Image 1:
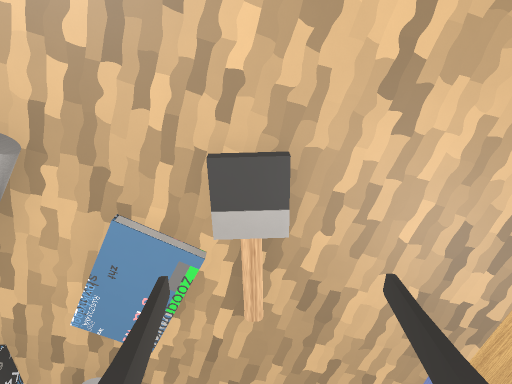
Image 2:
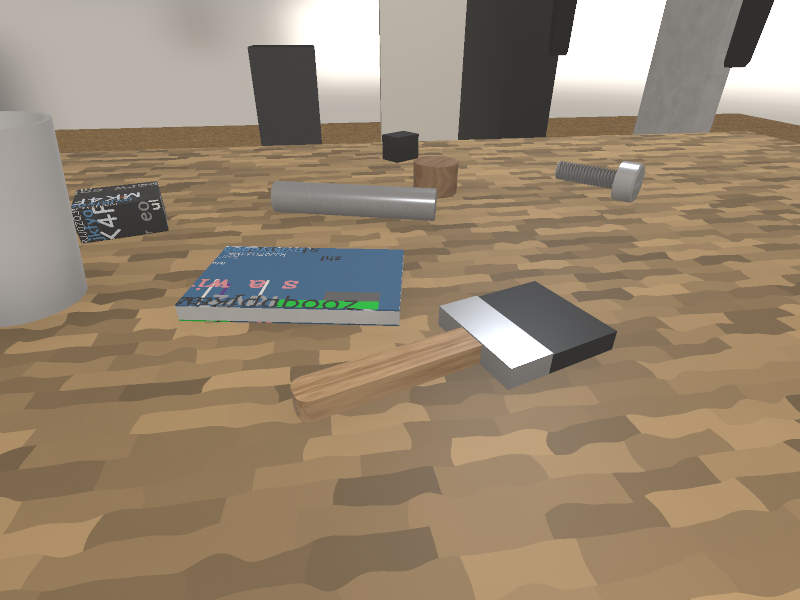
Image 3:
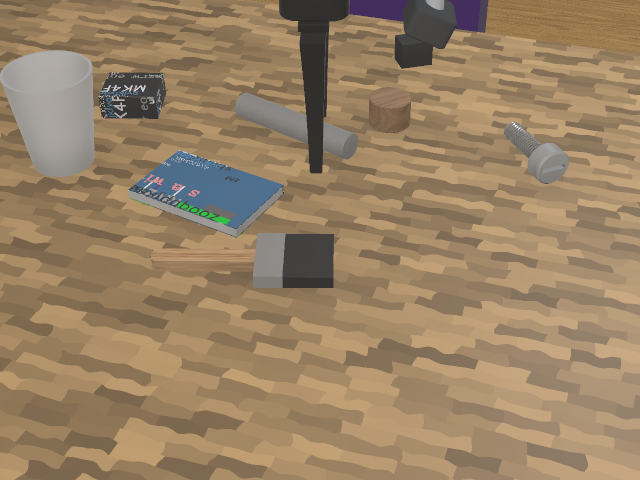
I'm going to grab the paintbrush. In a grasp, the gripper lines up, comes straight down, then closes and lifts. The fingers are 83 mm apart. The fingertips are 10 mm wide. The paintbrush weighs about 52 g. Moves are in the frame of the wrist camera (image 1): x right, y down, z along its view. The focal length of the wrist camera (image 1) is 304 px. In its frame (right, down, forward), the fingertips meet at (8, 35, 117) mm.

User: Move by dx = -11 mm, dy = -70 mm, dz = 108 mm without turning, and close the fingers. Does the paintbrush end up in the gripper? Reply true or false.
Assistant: false
